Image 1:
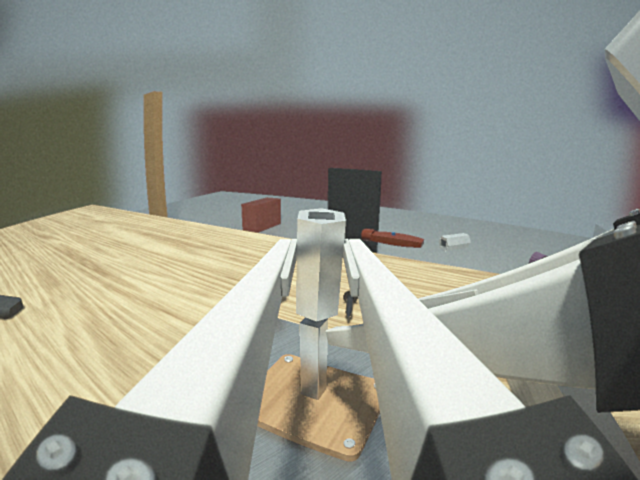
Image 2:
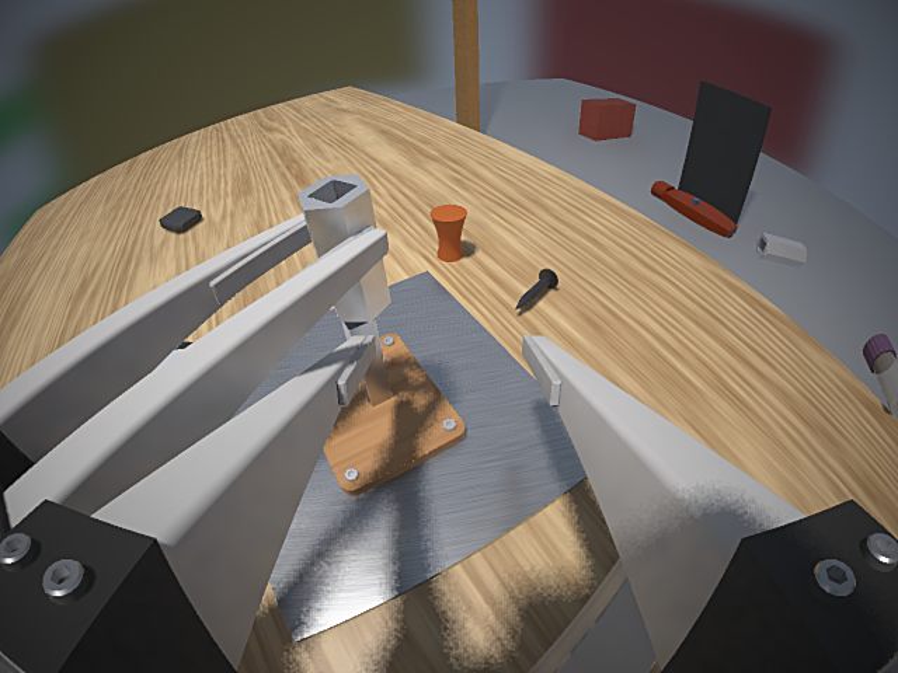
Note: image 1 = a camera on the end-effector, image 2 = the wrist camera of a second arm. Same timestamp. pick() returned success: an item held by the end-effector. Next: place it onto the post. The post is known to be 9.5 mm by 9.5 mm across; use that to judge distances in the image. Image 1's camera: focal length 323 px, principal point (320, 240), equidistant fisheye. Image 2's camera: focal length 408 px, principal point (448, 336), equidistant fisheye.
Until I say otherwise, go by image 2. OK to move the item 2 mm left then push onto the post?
Not yet. Swing the item's top 4.0° to the far side, pivoting on its bottom. Roll it 25.4° clockwise, as seen from its top. Then make that move, and push it straight on.

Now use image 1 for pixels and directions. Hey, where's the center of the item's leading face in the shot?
(316, 308)

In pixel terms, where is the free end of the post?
(314, 320)

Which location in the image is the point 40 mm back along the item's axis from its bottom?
(321, 217)

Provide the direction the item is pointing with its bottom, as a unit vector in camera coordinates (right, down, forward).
[-0.05, 0.93, 0.36]

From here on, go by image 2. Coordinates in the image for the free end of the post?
(357, 316)

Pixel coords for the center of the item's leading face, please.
(361, 302)

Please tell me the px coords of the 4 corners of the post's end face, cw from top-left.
(338, 314), (364, 303), (375, 319), (348, 330)

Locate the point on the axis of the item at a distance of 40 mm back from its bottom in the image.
(332, 193)

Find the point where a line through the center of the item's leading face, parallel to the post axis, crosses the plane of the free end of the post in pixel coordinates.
(363, 313)

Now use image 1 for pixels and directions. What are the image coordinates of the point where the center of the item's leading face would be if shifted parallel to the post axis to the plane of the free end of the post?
(316, 317)

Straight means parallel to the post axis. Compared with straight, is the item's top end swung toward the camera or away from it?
The top end is swung toward the camera.

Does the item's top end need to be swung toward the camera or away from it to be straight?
The top end needs to be swung away from the camera.
